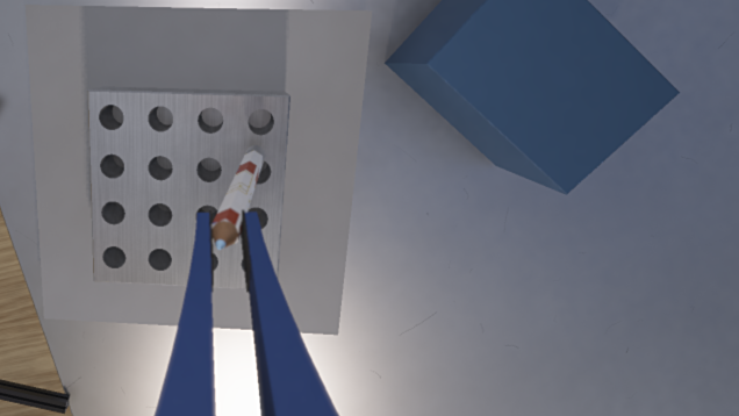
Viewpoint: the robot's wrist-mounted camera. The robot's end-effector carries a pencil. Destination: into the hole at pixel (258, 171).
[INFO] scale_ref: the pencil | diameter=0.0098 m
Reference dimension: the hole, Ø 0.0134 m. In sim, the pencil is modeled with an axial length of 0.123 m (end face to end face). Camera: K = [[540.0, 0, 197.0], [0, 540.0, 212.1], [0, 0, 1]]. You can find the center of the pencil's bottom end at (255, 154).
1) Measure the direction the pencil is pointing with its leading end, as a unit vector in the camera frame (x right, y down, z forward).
[0.19, -0.32, 0.93]

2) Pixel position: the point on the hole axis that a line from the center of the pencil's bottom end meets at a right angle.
(259, 177)

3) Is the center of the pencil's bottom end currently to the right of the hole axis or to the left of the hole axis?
left

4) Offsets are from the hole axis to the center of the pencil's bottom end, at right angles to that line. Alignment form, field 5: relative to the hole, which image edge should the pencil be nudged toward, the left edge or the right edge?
Right edge

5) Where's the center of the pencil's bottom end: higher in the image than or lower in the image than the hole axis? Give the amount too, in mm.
higher, 12 mm

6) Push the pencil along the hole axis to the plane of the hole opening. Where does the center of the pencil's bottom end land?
(254, 150)

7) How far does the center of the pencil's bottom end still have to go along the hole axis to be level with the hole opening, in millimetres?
Can't tell exactly from nearly end-on: probably 8 to 38 mm. A side view would help.

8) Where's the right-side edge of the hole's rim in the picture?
(271, 172)

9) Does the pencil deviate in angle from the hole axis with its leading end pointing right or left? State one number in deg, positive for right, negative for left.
6.5

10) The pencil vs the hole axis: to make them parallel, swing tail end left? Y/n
no

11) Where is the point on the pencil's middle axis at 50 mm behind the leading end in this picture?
(245, 181)

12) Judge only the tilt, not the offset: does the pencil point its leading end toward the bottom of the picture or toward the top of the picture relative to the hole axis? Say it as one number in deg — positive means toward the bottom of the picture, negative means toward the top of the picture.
-3.3

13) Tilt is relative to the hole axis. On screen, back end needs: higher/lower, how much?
Higher, 3.3°
